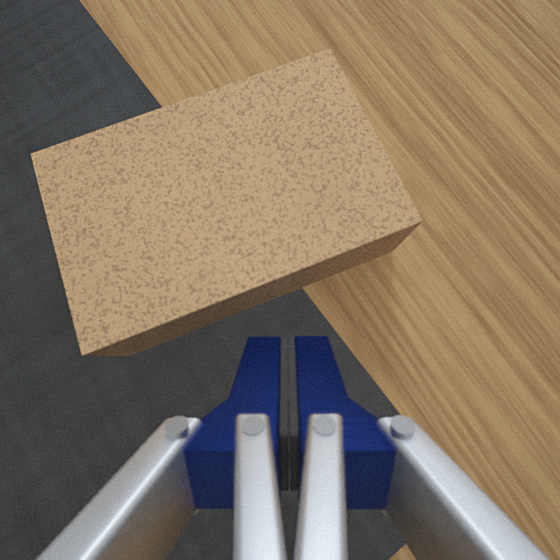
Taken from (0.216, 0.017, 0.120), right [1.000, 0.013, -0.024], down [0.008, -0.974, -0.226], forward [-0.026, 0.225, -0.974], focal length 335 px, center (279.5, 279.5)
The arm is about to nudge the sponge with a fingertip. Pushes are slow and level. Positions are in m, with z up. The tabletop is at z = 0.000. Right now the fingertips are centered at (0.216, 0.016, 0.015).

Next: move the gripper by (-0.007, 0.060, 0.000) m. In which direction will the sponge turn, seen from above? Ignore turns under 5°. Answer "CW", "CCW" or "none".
CCW
